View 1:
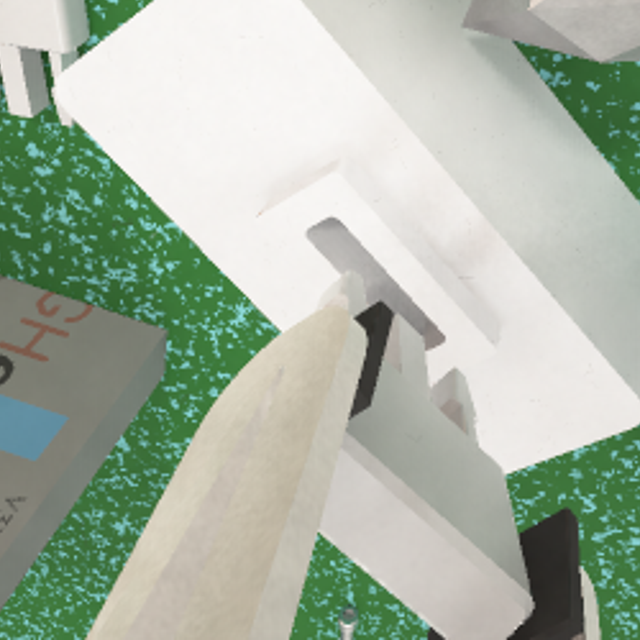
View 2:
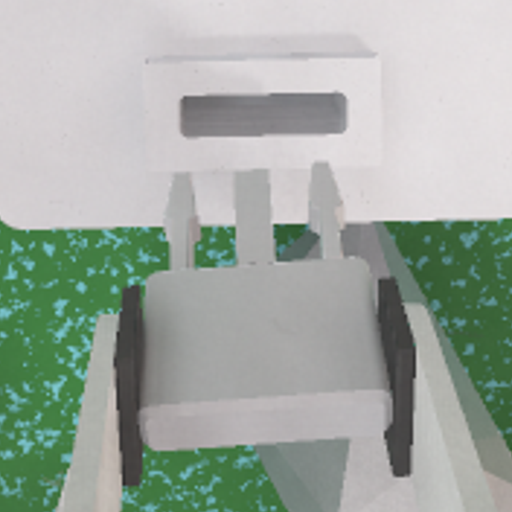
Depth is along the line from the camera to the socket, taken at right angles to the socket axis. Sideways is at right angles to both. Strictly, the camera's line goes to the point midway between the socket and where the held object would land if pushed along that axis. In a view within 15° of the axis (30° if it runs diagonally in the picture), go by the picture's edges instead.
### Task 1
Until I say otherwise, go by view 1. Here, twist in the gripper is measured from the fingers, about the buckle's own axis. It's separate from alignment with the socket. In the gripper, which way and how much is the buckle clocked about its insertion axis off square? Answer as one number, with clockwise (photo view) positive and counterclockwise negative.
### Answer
-4°
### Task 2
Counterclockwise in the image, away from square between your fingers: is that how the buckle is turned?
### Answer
Yes
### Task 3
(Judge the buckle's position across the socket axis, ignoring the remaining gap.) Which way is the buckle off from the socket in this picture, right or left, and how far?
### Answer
Right, 5.6 mm
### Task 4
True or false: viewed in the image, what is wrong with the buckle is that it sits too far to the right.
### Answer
True
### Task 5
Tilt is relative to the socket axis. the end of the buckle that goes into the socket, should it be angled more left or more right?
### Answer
right
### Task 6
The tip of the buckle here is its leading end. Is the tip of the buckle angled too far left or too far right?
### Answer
Too far left
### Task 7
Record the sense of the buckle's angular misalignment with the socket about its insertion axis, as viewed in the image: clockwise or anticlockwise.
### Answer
anticlockwise
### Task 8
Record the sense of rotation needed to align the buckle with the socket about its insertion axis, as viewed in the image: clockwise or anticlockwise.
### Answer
clockwise
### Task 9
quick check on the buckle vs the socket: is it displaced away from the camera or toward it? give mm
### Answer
toward the camera, 4.9 mm
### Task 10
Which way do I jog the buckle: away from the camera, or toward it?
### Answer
away
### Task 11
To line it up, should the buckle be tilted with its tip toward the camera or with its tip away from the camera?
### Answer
Tilt it 23° with its tip toward the camera.
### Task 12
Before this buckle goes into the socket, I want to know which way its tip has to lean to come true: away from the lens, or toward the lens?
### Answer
Toward the lens
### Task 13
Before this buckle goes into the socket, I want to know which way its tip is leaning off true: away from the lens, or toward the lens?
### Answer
Away from the lens
